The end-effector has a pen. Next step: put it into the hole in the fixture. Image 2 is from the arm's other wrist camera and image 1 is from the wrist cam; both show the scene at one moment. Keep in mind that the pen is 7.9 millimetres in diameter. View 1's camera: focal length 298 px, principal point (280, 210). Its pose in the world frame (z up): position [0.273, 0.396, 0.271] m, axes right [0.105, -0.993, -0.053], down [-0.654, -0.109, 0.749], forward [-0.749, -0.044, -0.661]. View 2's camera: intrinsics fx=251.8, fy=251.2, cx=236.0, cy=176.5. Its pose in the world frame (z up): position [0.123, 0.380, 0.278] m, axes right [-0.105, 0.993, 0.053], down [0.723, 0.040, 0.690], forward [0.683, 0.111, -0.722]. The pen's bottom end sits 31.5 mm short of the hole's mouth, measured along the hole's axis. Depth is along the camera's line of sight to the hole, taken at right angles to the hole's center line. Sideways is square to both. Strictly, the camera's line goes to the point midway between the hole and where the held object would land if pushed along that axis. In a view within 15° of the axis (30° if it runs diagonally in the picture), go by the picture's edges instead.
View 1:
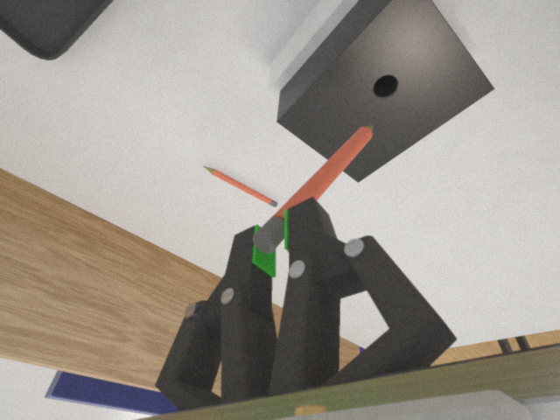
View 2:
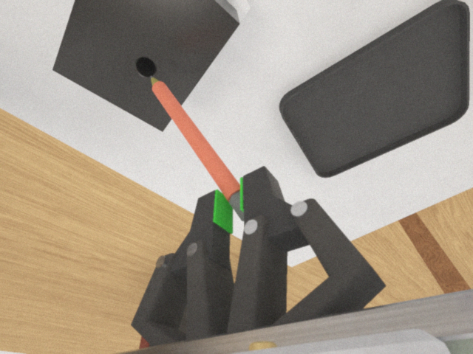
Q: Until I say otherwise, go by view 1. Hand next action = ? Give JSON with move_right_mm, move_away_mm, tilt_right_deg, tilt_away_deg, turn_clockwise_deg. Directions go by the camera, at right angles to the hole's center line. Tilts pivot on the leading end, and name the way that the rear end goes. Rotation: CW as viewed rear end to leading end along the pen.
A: {"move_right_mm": 12.7, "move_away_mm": -0.3, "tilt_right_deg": 20, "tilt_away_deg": 23, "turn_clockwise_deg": 0}
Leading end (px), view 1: (372, 125)
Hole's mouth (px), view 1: (385, 87)
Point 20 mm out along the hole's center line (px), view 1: (392, 104)
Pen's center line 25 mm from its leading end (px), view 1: (356, 142)
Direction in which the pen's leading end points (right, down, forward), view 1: [0.52, -0.53, 0.67]
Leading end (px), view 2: (151, 76)
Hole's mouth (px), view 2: (145, 67)
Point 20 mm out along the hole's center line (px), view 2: (139, 79)
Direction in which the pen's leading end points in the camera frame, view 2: [-0.52, -0.69, 0.50]
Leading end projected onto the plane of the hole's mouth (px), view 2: (159, 58)
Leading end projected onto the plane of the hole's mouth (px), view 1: (364, 96)
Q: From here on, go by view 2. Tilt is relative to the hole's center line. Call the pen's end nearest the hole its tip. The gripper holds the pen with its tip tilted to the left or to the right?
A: The tip is tilted to the left.
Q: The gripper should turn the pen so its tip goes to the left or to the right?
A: So the tip goes to the right.
